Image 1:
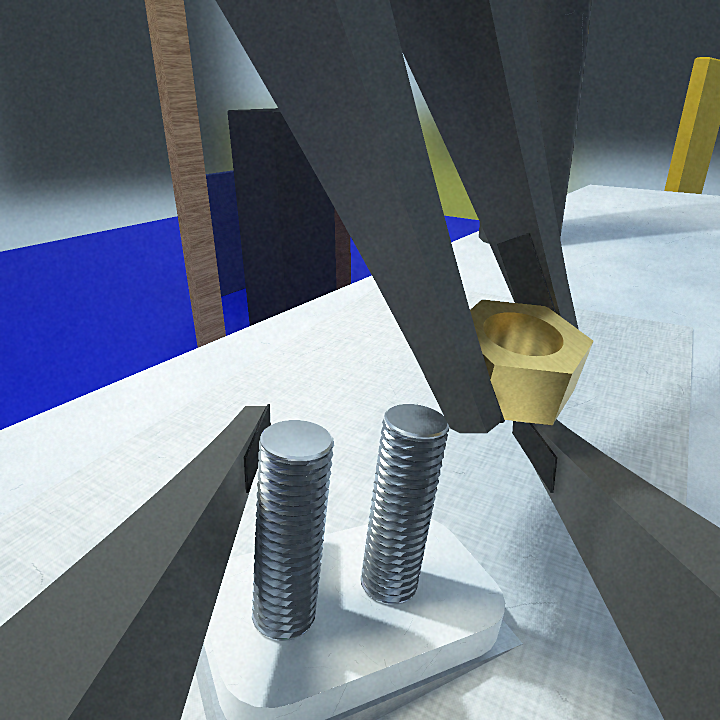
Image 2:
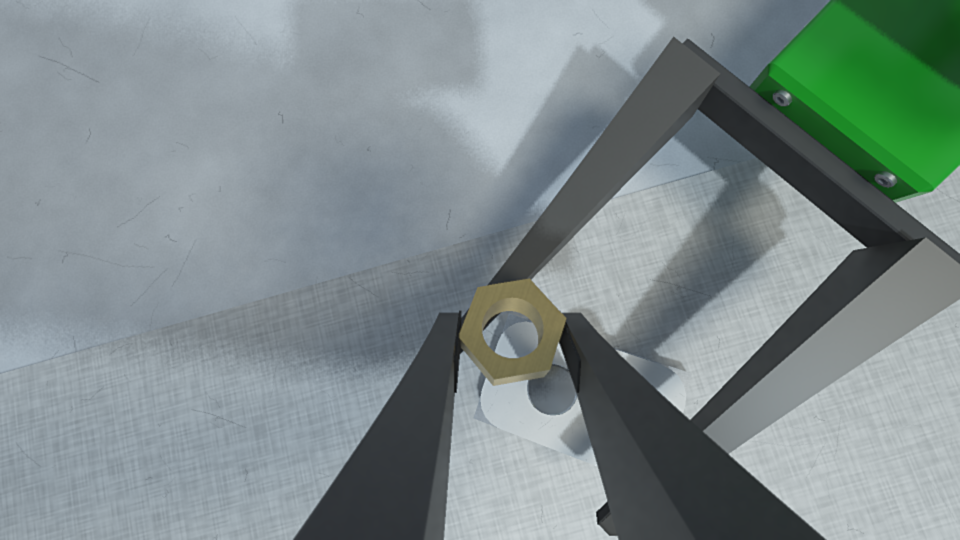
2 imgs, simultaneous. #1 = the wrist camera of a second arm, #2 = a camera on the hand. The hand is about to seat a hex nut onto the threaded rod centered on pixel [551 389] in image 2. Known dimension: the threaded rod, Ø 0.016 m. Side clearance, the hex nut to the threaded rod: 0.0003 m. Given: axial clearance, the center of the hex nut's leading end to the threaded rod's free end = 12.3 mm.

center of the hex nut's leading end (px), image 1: (507,383)
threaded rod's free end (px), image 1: (416,418)
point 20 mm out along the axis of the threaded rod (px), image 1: (430,339)
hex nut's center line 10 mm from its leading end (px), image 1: (518,347)
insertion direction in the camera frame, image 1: [-0.11, 0.91, 0.39]
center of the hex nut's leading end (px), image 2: (509,338)
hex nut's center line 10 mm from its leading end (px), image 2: (511,330)
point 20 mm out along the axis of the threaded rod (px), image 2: (548,390)
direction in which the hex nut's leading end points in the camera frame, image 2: [0.00, 0.34, 0.94]
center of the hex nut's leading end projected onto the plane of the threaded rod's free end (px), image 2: (514,341)
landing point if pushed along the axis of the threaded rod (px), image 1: (496,431)
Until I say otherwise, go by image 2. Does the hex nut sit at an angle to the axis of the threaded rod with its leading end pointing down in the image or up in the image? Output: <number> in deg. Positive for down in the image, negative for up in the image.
8
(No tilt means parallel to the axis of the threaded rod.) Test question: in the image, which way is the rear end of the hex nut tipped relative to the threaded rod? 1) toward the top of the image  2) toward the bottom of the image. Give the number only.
1
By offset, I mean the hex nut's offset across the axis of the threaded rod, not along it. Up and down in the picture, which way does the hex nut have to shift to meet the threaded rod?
Down
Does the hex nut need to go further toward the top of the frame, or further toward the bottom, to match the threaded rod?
Further toward the bottom
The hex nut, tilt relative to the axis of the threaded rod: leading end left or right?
left
